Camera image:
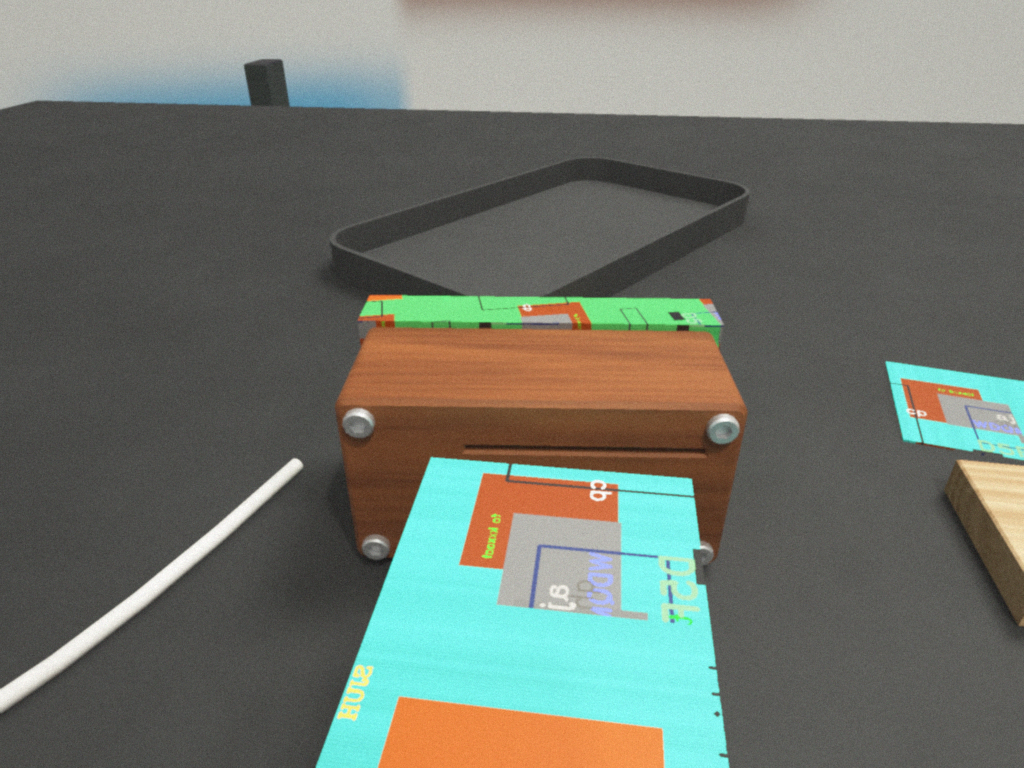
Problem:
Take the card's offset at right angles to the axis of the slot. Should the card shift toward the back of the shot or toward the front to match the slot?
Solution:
Toward the back
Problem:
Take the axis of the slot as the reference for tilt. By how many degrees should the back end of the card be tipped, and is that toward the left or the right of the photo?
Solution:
6°, toward the right.
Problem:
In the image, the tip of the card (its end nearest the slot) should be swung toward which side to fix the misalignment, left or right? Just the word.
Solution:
left
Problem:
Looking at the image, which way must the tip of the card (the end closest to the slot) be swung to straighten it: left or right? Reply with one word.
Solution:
left
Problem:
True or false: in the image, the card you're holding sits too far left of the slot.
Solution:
True
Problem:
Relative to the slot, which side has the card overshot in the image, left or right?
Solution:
Left
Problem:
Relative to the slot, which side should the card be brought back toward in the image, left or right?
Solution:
Right
